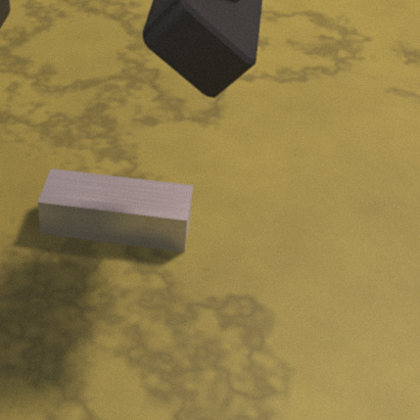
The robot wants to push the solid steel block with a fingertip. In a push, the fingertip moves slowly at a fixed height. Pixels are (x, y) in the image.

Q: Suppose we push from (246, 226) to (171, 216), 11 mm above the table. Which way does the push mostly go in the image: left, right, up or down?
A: left

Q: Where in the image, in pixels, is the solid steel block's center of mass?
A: (116, 209)

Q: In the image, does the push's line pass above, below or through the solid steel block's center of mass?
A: Through it

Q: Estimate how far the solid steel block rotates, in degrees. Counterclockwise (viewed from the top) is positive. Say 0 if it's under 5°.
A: 0
